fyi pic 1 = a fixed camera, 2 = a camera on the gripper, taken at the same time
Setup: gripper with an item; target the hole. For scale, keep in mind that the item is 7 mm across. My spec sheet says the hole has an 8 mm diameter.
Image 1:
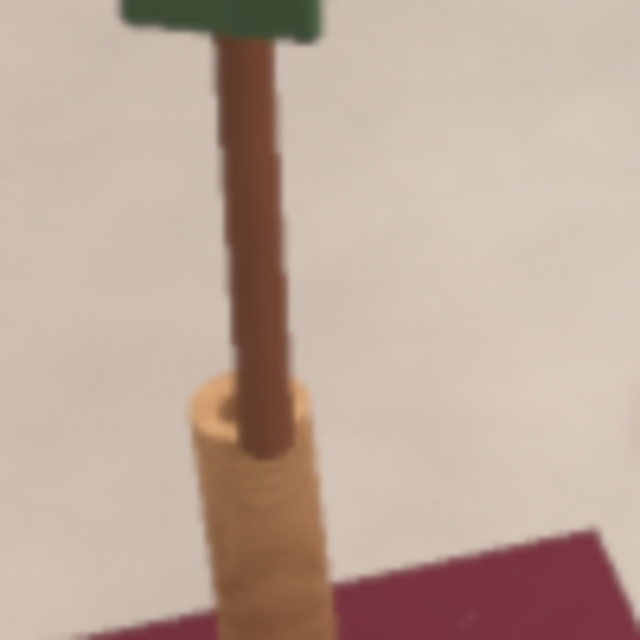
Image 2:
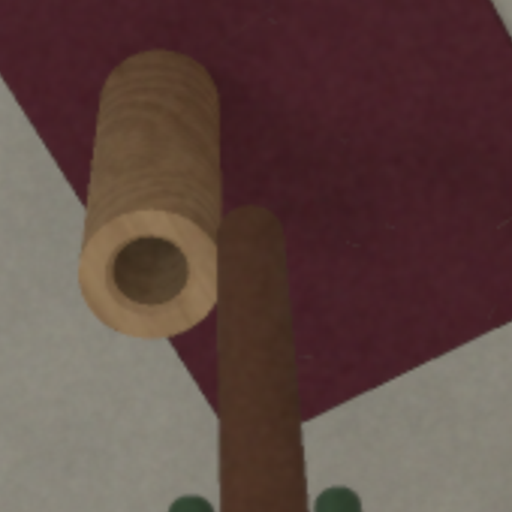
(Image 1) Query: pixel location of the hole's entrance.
(248, 403)

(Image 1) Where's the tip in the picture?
(266, 444)

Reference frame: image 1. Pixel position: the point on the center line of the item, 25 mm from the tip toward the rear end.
(257, 277)

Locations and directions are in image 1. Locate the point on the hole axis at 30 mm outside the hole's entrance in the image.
(223, 203)

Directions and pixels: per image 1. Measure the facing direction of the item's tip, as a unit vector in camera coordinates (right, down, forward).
[0.00, 0.78, 0.62]

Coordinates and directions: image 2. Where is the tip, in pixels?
(250, 234)

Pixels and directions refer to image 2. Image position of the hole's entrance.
(150, 275)

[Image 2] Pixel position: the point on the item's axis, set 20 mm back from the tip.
(254, 328)

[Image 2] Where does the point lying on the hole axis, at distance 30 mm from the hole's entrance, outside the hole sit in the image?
(141, 444)

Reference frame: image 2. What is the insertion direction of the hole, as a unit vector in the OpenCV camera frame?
[-0.04, -0.28, 0.96]

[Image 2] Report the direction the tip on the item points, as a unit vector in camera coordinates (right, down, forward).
[-0.03, -0.23, 0.97]

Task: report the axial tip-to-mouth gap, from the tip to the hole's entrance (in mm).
2.0 mm

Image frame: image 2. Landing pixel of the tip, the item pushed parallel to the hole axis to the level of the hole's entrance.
(249, 225)

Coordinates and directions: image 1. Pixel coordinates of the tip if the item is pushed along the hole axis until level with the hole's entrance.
(268, 458)

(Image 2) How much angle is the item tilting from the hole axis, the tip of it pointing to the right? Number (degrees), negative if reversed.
0

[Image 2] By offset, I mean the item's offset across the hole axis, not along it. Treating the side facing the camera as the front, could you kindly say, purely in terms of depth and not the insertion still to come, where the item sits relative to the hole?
In front of it

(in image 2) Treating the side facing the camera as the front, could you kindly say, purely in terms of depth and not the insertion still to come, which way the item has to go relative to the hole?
Toward the back

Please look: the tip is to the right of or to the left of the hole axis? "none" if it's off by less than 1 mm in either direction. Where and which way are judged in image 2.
right

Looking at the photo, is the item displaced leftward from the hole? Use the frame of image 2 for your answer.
No

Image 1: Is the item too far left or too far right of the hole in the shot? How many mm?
Right, 1.6 mm

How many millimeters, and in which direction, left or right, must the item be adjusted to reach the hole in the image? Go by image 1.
1.6 mm, left
